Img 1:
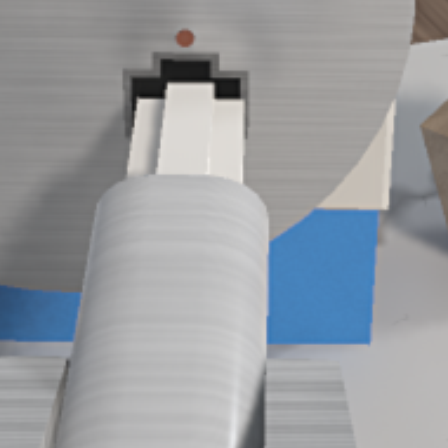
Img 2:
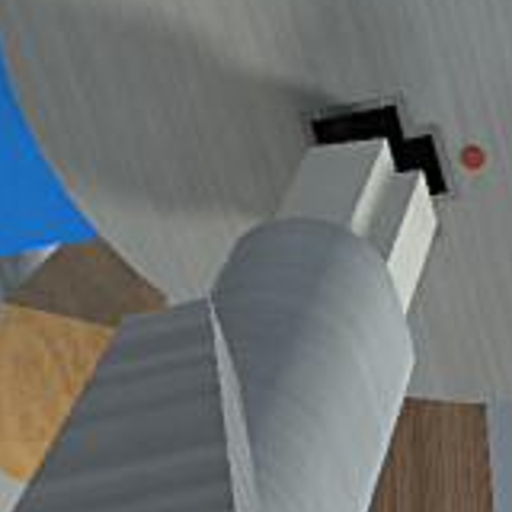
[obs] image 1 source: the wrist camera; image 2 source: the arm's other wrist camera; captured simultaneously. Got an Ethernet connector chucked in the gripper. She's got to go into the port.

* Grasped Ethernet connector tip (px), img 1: x=191, y=120
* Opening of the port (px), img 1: x=186, y=104
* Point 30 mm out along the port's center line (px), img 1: x=164, y=277
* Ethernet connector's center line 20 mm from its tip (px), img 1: x=179, y=255
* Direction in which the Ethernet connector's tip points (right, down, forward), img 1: [-0.01, -0.56, 0.83]
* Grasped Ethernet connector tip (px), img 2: x=366, y=201
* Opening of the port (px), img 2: x=371, y=176
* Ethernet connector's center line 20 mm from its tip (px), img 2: x=303, y=355
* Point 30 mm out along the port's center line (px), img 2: x=336, y=405
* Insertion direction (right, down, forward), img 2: [0.05, -0.38, 0.92]
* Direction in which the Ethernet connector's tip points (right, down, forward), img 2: [0.20, -0.40, 0.89]
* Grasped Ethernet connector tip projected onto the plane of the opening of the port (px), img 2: x=369, y=185
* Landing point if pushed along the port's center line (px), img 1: x=193, y=107
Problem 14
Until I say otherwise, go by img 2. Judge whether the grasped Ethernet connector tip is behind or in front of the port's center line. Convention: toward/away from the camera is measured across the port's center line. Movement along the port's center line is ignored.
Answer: Behind
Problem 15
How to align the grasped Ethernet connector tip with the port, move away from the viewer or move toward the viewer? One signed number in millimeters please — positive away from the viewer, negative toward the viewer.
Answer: -0.9
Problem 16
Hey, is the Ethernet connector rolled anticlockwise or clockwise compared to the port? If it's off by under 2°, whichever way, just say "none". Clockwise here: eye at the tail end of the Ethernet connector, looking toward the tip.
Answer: none
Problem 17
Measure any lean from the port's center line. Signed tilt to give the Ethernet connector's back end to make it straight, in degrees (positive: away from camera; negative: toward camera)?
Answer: -3°
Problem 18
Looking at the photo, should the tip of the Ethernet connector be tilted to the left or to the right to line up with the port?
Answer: To the left.
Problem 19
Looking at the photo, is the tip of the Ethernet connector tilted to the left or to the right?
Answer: To the right.
